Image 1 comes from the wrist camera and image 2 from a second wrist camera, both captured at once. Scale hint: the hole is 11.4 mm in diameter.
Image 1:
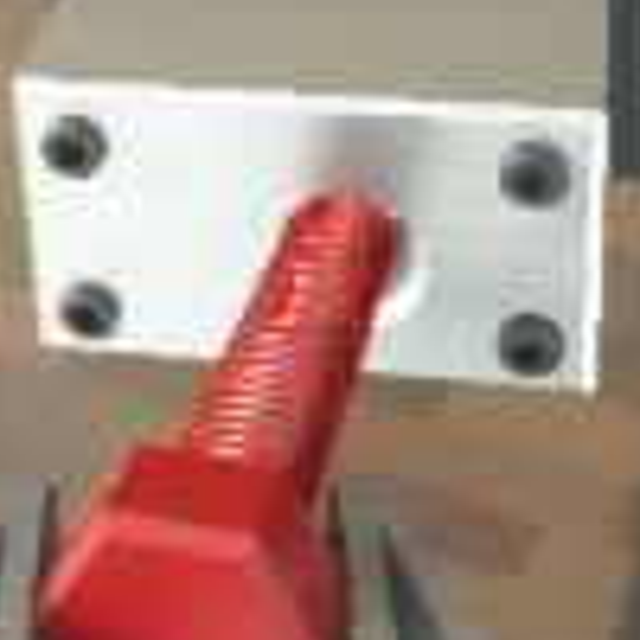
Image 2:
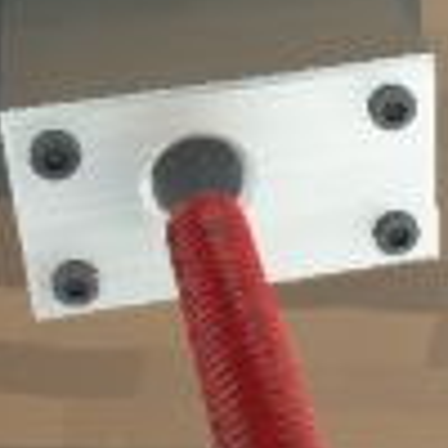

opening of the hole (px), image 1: (347, 262)
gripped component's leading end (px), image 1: (342, 242)
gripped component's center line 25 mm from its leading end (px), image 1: (281, 386)
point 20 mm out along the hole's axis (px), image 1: (315, 414)
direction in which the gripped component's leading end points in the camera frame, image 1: [0.25, -0.26, 0.93]
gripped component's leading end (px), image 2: (205, 225)
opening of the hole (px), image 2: (198, 184)
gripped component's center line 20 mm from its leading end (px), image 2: (240, 348)
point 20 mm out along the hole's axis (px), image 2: (221, 278)
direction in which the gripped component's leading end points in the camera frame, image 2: [-0.25, -0.57, 0.78]
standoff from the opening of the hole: 2.7 mm
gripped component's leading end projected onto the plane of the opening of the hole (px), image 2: (202, 213)
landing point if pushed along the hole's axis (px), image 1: (346, 224)

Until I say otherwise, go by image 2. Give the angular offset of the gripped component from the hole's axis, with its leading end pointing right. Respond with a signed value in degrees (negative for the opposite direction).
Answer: -1.4

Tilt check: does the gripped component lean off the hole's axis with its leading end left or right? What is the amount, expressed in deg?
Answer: 1.4 deg left

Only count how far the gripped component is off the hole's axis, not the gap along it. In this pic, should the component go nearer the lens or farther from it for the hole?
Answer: Nearer

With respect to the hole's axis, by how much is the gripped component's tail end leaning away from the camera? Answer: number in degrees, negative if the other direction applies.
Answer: +10.5

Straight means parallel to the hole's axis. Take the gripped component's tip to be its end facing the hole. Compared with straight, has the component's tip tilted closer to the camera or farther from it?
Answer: Closer to the camera.
